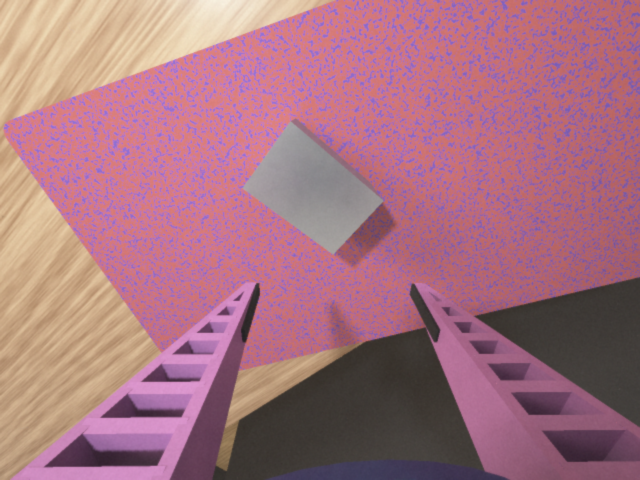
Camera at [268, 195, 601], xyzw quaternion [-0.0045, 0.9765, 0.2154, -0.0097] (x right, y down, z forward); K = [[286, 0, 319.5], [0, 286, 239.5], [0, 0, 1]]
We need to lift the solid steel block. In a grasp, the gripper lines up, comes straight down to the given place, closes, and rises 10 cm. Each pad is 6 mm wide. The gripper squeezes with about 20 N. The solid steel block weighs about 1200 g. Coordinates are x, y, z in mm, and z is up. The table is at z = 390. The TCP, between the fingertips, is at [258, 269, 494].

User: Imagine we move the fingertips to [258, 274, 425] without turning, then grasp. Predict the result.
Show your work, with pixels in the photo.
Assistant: Open fingertips: [278, 236] and [379, 236]
Their height above the table: 35 mm
Way in: clear.
The fingers overlap it by 12 mm from their tips.
They meet a corner or a slope.
That's too steep for friction to hold.
Answer: It slips out as the fingers close.
